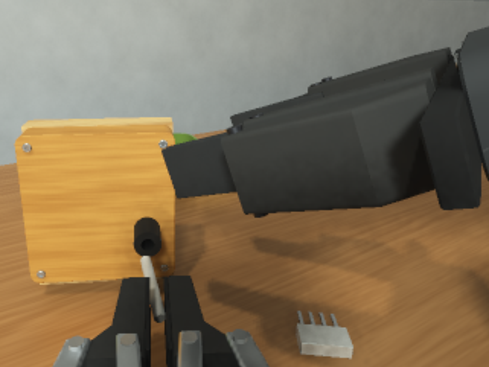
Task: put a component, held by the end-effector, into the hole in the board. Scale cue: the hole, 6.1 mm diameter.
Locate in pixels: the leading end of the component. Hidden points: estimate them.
[145, 259]
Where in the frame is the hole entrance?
[147, 244]
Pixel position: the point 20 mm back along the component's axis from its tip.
[153, 290]
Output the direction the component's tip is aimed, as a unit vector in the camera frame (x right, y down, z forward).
[-0.22, -0.37, 0.91]
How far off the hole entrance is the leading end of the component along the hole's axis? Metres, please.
0.0077 m
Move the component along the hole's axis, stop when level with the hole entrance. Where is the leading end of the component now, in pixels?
[145, 250]
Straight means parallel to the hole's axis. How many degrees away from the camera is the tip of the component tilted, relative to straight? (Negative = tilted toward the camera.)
-5°
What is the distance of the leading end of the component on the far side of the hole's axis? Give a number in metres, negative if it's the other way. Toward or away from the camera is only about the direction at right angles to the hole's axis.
0.0026
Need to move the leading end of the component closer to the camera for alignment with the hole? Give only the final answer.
Yes
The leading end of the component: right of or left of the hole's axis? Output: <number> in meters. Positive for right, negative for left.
-0.0013
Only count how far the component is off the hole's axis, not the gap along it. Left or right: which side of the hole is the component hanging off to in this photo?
left
